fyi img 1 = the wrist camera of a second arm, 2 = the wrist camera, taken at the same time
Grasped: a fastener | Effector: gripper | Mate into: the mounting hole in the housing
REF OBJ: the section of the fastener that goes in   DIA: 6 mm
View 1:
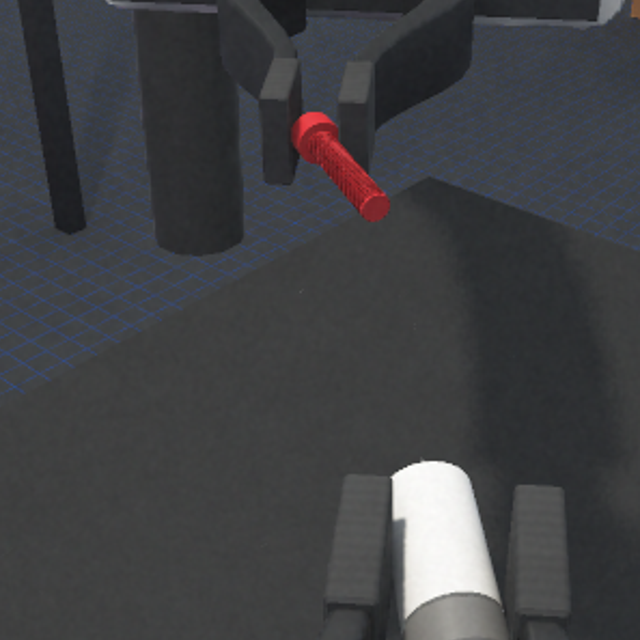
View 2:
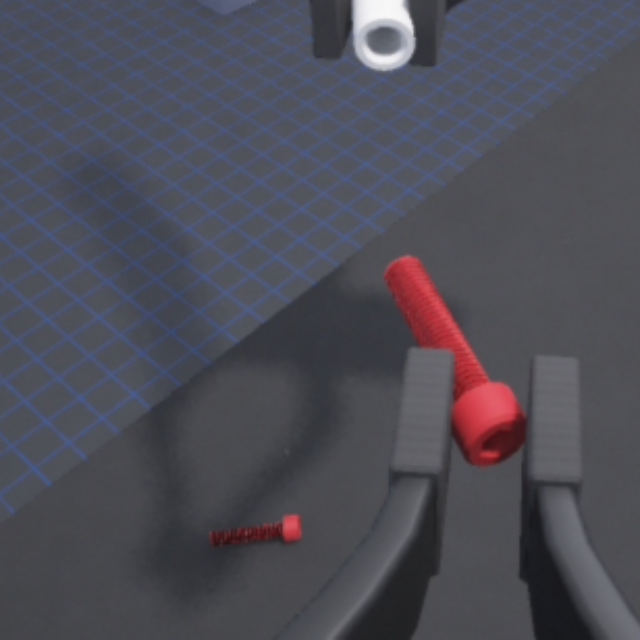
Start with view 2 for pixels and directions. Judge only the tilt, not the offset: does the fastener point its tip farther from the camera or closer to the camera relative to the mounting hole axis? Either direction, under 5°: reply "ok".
ok
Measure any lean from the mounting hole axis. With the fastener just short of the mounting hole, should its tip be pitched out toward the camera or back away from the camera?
Back away from the camera
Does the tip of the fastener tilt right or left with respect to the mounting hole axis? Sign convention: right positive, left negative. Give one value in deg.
-17
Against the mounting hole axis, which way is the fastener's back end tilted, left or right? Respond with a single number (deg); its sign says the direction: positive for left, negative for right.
-17
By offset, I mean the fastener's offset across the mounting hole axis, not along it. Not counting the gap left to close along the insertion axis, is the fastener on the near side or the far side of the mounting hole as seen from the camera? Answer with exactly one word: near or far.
near
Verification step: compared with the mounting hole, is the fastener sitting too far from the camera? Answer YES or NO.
NO
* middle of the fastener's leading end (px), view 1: (376, 208)
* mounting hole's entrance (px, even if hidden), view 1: (426, 495)
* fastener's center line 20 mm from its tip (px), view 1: (335, 160)
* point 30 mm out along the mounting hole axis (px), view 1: (395, 350)
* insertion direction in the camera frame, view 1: [0.17, 0.56, -0.81]
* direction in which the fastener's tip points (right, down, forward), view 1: [0.45, 0.50, -0.74]
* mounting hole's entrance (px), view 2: (384, 44)
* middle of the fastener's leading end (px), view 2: (402, 271)
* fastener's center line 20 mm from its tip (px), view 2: (455, 366)
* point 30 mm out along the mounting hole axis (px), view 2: (395, 128)
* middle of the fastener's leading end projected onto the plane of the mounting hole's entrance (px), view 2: (376, 39)
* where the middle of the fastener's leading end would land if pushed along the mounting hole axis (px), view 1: (438, 487)
